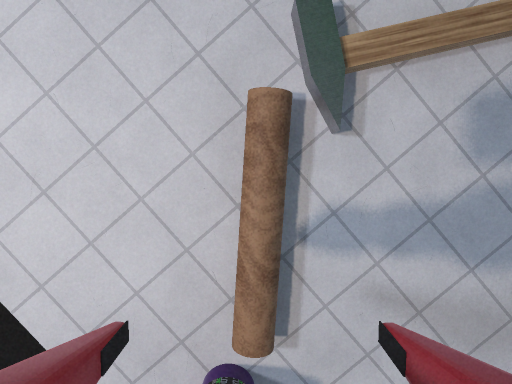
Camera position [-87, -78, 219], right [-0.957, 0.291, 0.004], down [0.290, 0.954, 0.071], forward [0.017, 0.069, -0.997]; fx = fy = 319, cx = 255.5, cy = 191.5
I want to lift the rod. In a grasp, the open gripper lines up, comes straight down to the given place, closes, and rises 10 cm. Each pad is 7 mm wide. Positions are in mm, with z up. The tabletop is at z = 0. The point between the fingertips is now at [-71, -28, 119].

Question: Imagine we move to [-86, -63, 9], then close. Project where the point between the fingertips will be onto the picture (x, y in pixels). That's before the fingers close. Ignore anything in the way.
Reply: [261, 192]

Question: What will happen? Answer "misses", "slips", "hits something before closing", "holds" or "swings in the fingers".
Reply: holds

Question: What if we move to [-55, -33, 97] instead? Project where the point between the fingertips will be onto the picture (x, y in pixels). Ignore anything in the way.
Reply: [210, 303]

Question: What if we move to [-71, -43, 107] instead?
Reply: [242, 275]

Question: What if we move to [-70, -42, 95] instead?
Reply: [242, 267]

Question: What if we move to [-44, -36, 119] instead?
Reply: [168, 333]
